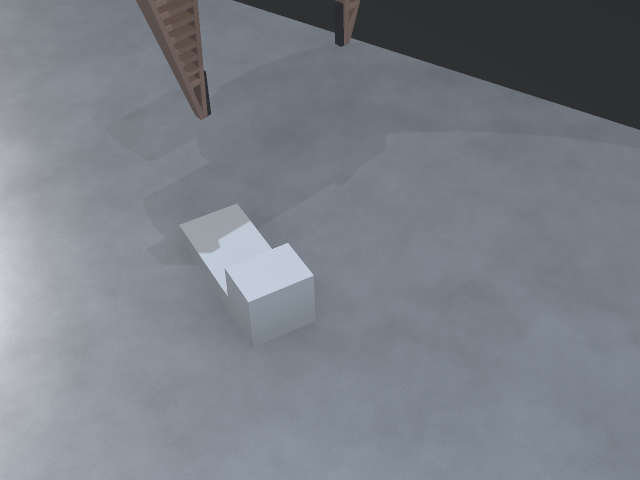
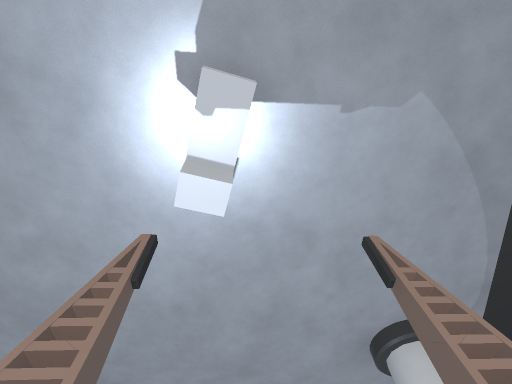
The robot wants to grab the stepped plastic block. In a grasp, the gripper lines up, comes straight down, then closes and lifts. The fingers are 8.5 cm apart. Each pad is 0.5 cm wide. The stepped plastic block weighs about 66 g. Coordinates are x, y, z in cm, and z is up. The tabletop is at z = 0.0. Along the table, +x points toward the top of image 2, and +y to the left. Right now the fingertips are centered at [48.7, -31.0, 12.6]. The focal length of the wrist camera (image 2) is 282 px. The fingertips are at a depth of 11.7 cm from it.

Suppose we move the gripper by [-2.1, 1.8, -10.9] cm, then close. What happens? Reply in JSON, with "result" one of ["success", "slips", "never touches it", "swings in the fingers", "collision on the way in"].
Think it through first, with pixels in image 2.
Open fingertips: [174, 174] and [282, 177]
Their height above the table: 1.7 cm
Way in: clear.
The fingers overlap it by 1.8 cm from their tips.
Width at the pads: 3.7 cm
Once gripped, the pads press on it head-on.
Weight: about 66 g
Center of mass: [211, 156], 1.4 cm horizontally from the middle of where it's gripped
The pads can hold that.
Answer: {"result": "success"}
